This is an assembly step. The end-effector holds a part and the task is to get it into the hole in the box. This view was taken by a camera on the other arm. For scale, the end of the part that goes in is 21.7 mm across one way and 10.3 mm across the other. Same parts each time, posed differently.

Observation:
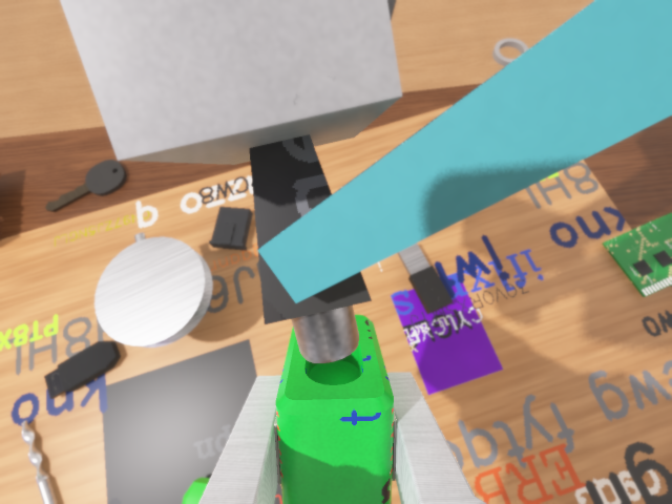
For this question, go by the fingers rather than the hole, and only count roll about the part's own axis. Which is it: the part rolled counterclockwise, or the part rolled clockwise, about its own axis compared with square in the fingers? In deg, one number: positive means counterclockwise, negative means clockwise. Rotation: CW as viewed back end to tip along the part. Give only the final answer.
+7.2
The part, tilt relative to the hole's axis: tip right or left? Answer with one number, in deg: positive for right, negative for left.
+11.2
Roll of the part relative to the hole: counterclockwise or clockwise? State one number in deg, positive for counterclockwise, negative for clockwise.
+1.7

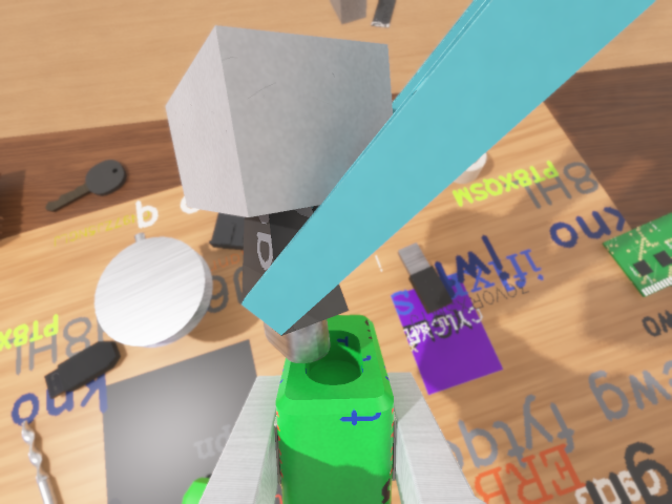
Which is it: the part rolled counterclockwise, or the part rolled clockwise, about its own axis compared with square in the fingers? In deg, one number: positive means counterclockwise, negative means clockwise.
+31.9
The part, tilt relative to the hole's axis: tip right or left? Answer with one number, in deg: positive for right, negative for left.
+5.3
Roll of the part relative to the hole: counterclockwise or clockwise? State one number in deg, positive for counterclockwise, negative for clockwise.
+31.9

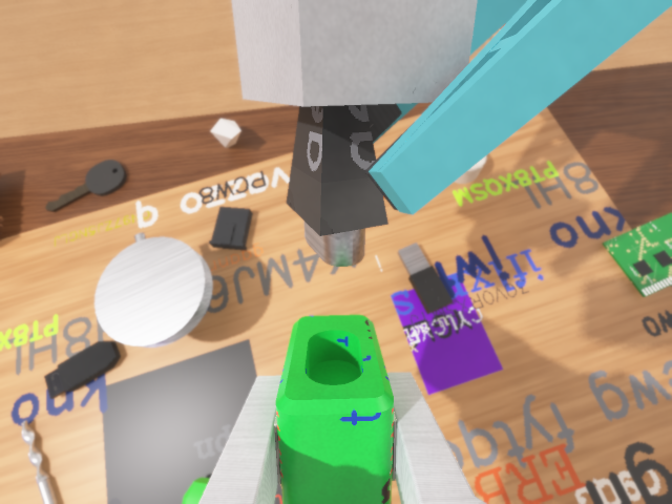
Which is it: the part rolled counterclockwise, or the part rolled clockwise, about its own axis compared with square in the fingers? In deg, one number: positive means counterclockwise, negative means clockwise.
+2.3
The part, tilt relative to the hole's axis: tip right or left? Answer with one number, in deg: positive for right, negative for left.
-0.3
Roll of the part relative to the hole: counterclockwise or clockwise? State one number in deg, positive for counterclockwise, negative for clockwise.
+22.4

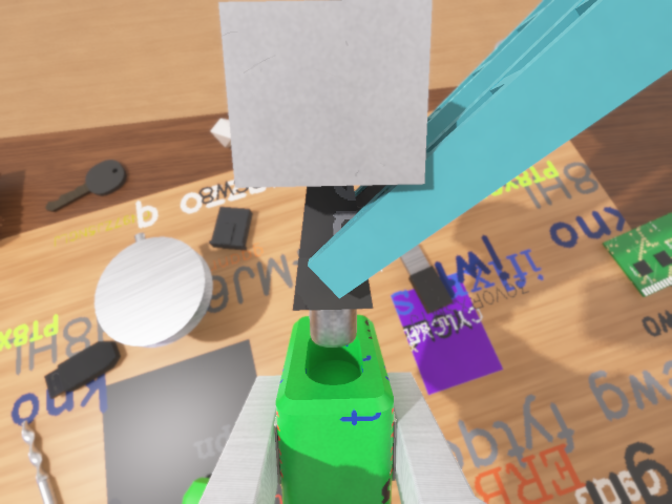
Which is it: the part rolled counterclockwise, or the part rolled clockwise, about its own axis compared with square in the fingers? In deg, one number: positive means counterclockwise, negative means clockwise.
0.0
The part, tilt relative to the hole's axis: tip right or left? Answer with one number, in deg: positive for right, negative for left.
0.0
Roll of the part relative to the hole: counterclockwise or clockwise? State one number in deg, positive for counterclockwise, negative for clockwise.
0.0

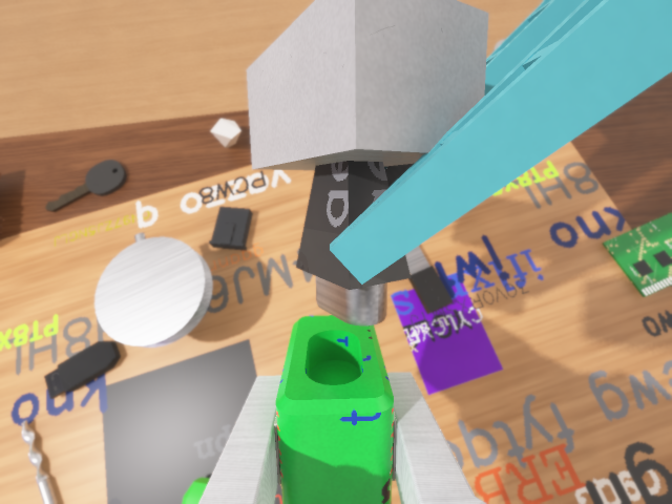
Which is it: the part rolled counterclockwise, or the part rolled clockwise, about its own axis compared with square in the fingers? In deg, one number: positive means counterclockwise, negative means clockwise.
+30.3
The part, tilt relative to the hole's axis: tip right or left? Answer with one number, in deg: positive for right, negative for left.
0.0
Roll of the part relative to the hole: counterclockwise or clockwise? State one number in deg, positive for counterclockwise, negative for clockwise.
+30.3

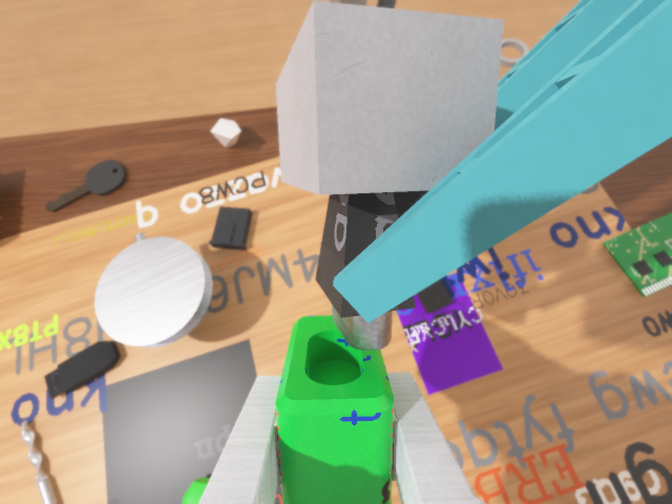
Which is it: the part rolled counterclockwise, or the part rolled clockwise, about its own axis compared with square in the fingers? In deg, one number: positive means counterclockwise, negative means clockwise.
+18.6
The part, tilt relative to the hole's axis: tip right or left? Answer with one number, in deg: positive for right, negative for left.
0.0
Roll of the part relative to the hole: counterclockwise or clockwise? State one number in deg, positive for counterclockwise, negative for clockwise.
+14.2

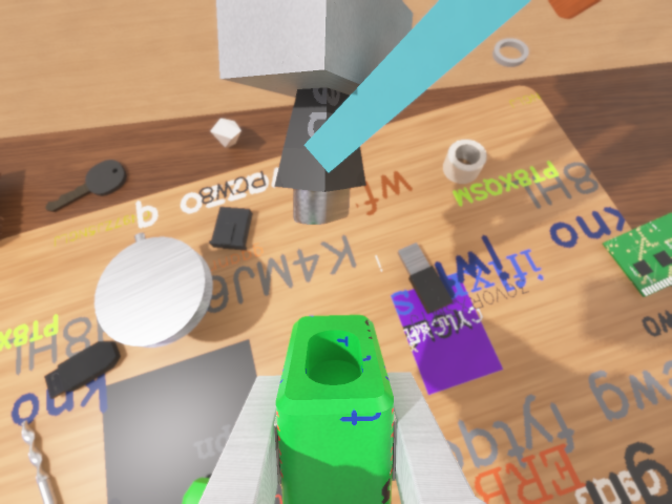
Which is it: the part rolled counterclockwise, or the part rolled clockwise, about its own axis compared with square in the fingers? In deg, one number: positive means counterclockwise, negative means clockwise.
-30.7
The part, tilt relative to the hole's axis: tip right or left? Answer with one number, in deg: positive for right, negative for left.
-3.2
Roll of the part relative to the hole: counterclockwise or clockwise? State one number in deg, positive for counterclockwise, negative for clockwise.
-30.8

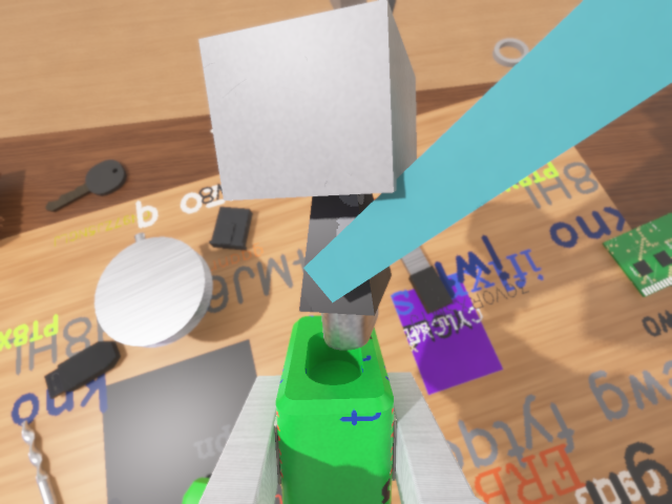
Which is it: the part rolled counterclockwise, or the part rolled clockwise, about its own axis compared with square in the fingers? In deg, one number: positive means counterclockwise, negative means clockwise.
0.0
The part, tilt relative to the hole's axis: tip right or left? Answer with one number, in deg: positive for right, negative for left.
+3.2
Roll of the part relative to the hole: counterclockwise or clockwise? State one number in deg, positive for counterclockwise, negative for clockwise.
-17.8
